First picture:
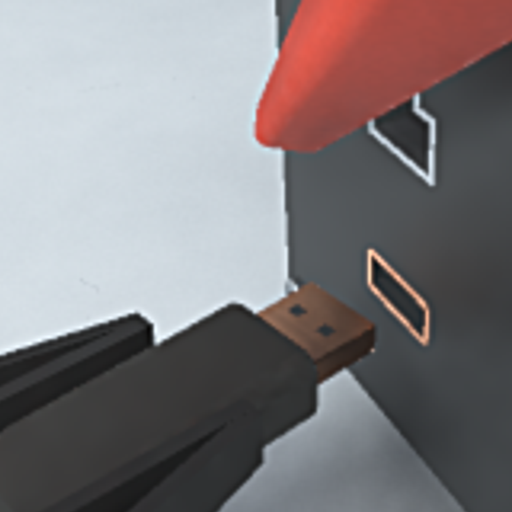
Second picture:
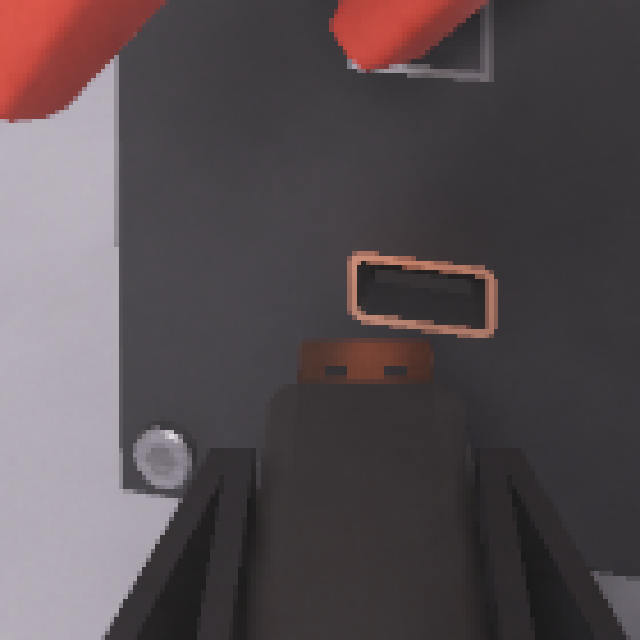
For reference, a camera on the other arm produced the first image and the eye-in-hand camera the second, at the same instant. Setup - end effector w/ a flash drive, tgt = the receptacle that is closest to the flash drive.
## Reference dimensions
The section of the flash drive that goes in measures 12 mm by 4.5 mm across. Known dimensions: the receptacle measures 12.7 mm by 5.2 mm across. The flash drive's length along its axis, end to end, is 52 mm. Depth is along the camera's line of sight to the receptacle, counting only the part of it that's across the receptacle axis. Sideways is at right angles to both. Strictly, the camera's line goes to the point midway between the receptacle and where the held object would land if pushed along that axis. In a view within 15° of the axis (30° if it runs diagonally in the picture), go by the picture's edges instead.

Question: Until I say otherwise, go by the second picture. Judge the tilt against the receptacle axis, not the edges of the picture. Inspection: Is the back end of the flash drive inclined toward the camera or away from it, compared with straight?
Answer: The back end is inclined 7.6° toward the camera.

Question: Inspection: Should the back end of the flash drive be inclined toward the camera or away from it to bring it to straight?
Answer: The back end should be inclined 7.6° away from the camera.

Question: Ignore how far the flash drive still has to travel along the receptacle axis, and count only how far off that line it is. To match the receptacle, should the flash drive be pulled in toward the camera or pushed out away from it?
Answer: Pulled in

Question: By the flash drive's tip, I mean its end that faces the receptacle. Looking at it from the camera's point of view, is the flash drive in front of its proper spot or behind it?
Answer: behind

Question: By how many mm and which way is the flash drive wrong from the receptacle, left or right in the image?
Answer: 2 mm left

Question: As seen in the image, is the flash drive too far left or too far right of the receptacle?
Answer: Too far left

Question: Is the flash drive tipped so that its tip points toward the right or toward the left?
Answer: Its tip points toward the left.
